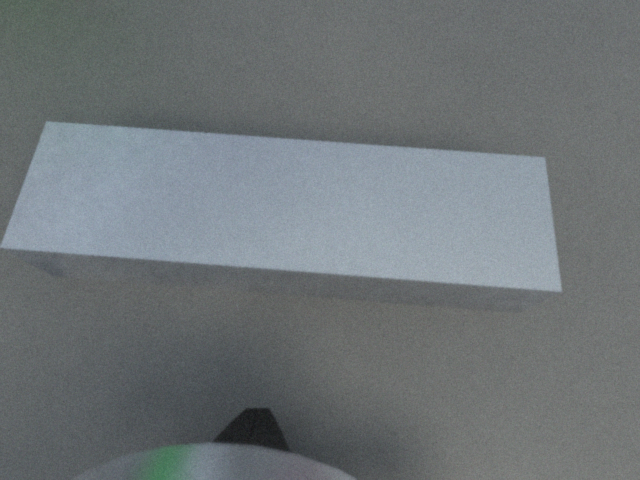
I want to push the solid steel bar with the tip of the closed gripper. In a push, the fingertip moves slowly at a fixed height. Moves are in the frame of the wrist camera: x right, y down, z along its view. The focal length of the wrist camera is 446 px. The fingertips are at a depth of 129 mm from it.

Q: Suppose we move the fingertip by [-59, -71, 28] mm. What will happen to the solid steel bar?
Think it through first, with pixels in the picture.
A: The push goes from [258, 429] to [100, 193].
In the picture, it goes mostly up.
The center of mass is at [288, 219]. Projected to the push's height, it's at [289, 229].
The push's line passes left of the center of mass.
Pushing up, left of the center of mass, turns it clockwise.
Answer: It slides, and turns clockwise by about 20° (seen from above).
